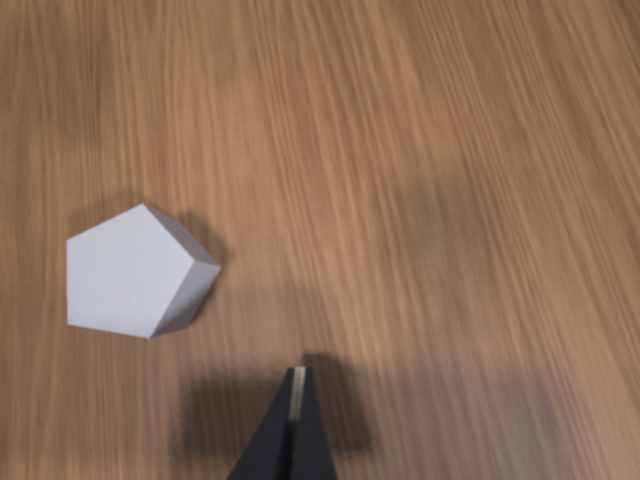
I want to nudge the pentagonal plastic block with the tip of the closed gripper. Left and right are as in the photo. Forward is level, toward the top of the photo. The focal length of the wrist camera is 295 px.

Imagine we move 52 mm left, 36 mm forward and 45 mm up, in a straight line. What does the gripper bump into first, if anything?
Nothing
